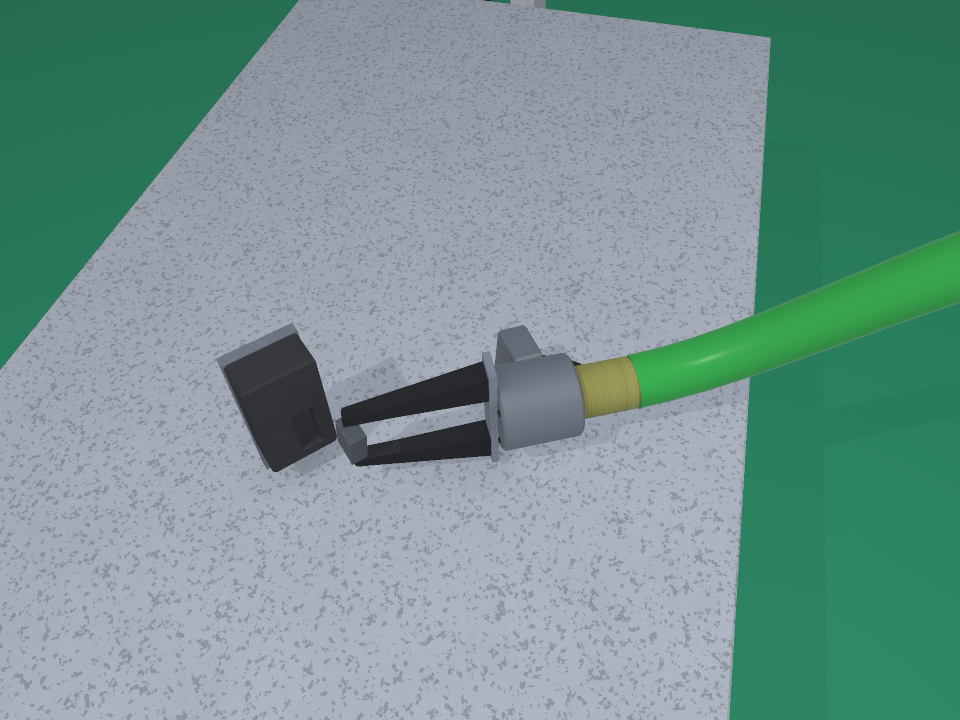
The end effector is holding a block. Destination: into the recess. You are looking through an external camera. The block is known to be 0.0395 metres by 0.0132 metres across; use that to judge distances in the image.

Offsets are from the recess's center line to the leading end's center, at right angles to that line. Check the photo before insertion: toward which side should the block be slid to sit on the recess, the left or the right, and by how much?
The left, 23.3 mm

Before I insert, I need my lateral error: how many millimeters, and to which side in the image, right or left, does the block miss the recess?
23.3 mm, right

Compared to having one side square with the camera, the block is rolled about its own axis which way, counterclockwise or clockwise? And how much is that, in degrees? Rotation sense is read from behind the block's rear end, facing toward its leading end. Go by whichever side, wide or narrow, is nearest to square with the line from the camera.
Clockwise, 10 degrees

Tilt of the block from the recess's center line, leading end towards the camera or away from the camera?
Towards

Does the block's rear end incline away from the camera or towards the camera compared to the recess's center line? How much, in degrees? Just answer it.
Away, 11 degrees

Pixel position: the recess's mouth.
(307, 429)

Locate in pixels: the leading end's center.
(344, 427)

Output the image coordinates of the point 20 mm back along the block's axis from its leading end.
(357, 448)

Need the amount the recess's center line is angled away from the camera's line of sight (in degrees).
56 degrees

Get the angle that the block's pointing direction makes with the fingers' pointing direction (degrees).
69 degrees

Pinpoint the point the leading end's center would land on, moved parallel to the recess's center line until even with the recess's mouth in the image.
(334, 412)

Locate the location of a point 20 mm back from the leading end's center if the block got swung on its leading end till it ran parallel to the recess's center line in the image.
(357, 446)
